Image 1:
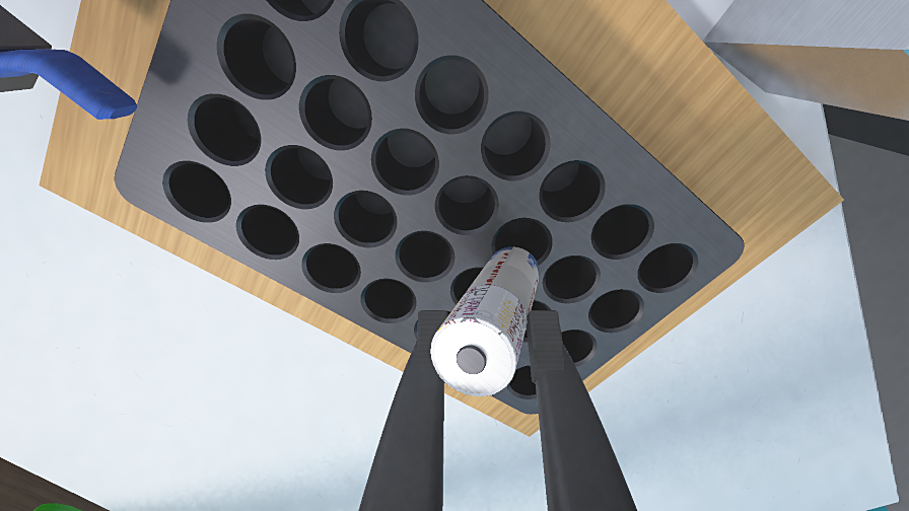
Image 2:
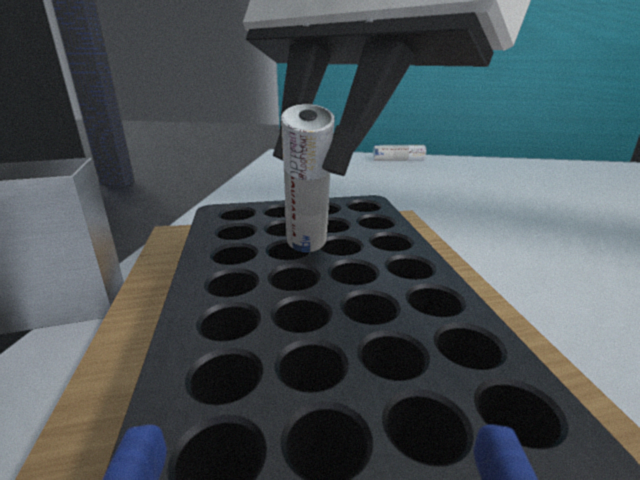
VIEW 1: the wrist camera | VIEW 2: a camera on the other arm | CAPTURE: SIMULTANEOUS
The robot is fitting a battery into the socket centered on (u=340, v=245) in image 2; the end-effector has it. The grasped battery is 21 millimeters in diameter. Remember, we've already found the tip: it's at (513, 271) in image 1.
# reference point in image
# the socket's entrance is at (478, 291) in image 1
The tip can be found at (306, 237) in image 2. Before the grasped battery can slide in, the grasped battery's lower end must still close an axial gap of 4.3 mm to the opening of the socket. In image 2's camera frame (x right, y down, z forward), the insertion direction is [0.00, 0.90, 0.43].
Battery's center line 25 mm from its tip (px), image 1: (502, 293)
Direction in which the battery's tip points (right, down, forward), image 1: [0.28, -0.26, 0.93]
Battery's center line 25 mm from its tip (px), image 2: (306, 202)
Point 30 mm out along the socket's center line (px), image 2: (342, 191)
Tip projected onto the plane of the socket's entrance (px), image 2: (306, 245)
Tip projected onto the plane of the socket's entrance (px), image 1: (511, 266)
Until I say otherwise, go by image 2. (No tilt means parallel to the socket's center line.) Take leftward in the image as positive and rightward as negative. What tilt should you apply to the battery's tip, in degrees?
-2°
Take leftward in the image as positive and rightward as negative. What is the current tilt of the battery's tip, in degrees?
2°
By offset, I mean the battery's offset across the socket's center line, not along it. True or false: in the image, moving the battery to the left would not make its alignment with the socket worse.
False
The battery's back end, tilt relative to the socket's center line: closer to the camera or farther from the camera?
Closer
